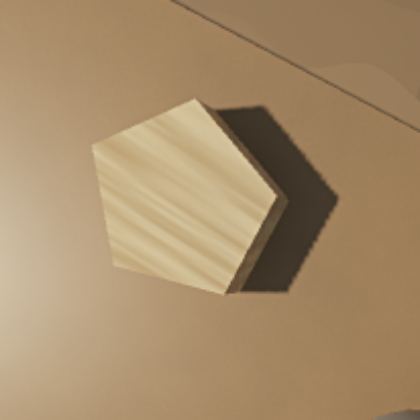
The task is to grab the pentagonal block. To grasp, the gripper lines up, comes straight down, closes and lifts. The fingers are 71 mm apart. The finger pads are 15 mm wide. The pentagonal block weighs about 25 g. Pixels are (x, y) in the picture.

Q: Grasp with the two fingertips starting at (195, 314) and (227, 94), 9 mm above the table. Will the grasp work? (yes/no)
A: yes
